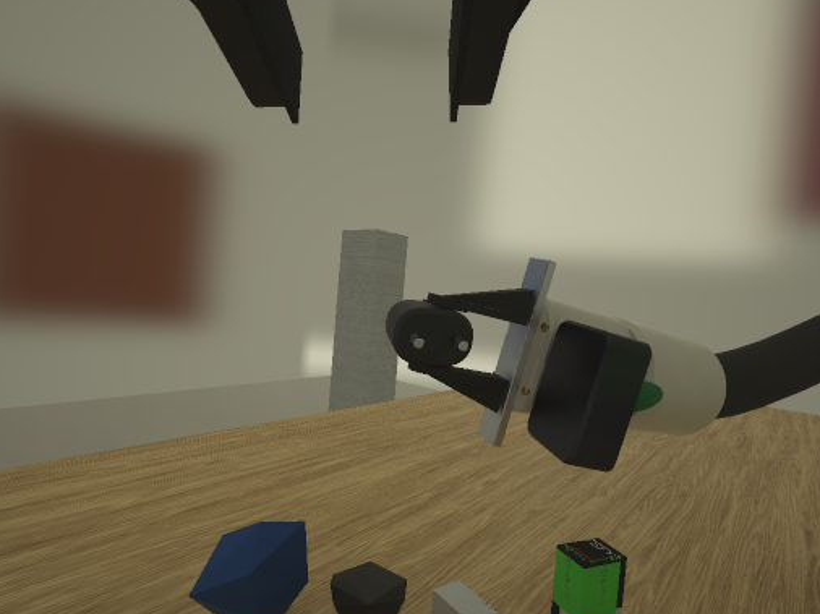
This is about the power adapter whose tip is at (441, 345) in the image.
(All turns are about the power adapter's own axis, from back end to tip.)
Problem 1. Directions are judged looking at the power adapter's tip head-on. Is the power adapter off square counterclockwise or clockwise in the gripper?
counterclockwise

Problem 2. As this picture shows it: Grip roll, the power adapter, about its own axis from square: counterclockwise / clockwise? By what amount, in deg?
counterclockwise, 10°

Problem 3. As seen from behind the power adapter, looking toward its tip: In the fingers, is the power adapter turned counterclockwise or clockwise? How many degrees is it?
clockwise, 10°

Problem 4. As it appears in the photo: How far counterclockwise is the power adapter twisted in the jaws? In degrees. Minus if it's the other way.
10
